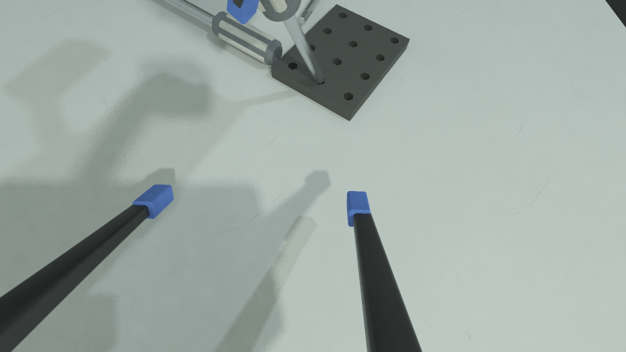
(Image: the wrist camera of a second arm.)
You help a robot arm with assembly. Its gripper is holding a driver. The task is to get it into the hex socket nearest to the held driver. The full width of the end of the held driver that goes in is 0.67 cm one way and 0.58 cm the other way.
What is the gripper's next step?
Swing the driver's top 13° right and 22° away from the camera, pivoting on its tip. Roll it 13° clockwise, as seen from its top. Then guide it straight in.
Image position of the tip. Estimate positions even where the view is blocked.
(319, 79)
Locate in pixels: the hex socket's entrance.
(319, 80)
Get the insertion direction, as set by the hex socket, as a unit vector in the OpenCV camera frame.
[-0.04, 0.44, 0.90]
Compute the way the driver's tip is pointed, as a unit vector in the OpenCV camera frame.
[0.22, 0.10, 0.97]
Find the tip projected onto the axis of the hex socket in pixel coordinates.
(320, 79)
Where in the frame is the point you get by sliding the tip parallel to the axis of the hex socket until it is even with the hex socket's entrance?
(319, 81)
